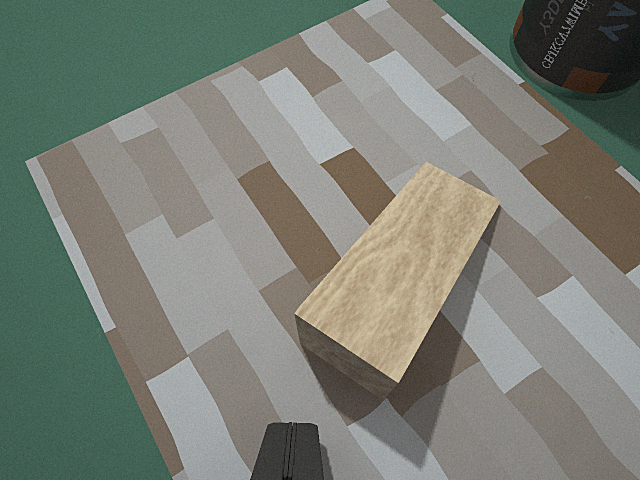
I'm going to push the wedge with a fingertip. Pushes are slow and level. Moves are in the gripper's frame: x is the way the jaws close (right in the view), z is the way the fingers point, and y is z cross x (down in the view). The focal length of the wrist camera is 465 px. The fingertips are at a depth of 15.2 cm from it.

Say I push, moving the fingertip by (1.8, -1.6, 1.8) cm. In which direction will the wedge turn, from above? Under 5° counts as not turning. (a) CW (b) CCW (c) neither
c

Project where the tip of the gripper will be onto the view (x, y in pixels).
(347, 353)

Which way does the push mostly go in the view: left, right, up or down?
up

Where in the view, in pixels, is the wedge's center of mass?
(393, 284)

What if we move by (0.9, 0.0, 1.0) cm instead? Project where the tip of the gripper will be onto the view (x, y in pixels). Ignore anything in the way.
(320, 405)

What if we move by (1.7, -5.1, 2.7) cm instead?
(347, 251)

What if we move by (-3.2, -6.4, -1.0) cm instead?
(160, 262)

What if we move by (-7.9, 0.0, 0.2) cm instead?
(55, 419)
